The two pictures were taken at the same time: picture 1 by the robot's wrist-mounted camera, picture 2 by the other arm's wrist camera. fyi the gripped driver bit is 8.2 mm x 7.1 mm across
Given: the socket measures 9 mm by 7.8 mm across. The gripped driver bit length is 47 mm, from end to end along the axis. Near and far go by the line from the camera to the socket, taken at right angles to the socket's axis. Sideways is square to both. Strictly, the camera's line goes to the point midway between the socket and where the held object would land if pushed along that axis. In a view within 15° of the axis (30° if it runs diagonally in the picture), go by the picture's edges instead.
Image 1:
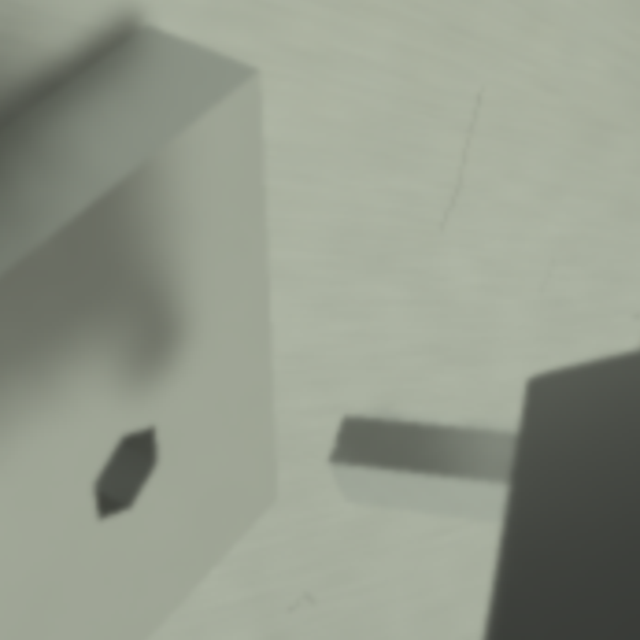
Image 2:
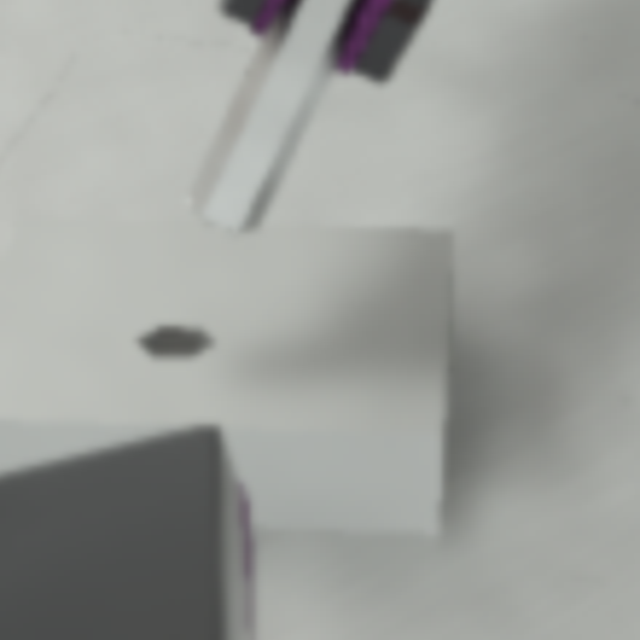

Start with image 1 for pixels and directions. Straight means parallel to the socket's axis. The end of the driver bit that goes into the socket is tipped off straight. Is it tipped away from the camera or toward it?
away
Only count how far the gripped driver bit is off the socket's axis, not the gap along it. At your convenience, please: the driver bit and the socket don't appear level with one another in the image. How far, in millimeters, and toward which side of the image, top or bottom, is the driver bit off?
Toward the top, 9.6 mm
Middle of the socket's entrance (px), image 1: x=126, y=472
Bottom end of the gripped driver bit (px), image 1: x=356, y=454
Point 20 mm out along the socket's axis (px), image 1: x=322, y=572
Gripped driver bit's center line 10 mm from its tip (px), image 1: x=453, y=465
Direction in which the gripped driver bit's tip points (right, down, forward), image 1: [-0.83, 0.01, 0.56]
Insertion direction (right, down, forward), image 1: [-0.88, -0.34, 0.34]
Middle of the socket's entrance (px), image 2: x=175, y=341
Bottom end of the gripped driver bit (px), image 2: x=221, y=216
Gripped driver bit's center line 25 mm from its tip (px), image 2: x=318, y=11
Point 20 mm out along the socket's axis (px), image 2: x=172, y=172
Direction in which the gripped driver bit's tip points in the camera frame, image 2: [-0.38, 0.82, 0.42]
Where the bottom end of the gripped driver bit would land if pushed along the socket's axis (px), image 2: x=223, y=373
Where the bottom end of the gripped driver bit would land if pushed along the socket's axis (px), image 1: x=179, y=369
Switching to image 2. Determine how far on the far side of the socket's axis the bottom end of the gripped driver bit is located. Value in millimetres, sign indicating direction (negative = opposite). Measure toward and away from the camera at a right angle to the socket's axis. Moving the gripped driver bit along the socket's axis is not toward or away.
-8.2
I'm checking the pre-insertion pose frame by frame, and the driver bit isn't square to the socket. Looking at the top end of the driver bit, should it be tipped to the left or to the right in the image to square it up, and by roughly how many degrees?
To the left, about 24°
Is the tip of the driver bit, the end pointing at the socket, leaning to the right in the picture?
No
